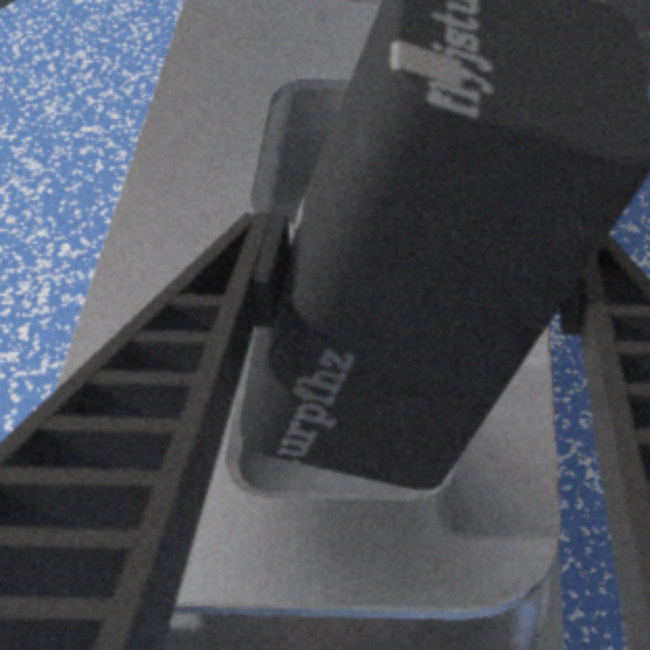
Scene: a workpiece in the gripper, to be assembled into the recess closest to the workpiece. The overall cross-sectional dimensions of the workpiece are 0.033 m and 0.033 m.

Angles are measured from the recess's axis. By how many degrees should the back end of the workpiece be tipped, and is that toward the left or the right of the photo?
20°, toward the left.
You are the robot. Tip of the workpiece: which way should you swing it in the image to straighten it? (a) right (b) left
a
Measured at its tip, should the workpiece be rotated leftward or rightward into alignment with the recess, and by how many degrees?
Rightward, 20°
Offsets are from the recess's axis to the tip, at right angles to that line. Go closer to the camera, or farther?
Farther.
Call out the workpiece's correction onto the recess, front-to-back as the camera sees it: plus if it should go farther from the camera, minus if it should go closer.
+9.0 mm
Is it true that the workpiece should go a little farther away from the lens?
Yes
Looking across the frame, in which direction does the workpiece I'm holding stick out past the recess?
To the right.
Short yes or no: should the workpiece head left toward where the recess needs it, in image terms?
Yes
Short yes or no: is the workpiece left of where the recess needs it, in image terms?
No
